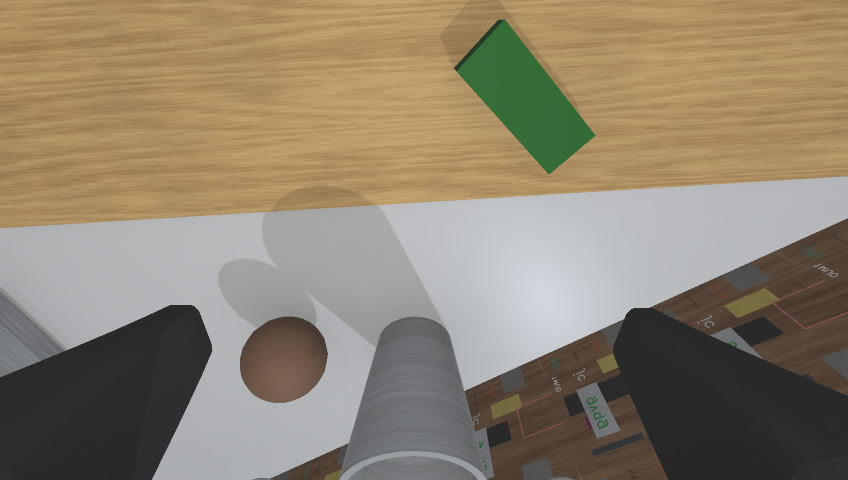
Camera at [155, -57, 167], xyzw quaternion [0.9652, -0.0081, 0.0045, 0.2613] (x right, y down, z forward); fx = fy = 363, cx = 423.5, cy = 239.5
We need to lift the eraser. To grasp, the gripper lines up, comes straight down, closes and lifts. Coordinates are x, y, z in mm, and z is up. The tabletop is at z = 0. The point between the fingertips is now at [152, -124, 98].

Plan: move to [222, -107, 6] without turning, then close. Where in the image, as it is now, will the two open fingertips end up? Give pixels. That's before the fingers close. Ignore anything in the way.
[452, 151] and [684, 155]

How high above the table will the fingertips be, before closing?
6 mm

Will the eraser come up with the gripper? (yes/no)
no

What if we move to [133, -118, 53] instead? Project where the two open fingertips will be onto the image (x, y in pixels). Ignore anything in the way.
[211, 225] and [510, 229]

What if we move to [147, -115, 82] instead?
[208, 265] and [582, 268]
